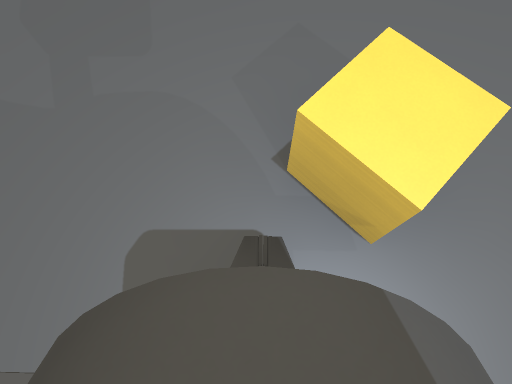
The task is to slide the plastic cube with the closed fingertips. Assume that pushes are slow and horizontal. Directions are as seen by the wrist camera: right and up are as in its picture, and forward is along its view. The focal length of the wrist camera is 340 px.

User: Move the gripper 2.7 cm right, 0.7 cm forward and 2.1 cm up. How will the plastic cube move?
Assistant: It slides along with almost no turn.

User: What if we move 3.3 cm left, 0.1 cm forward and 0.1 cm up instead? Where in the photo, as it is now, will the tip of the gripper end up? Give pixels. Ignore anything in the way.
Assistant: (158, 239)
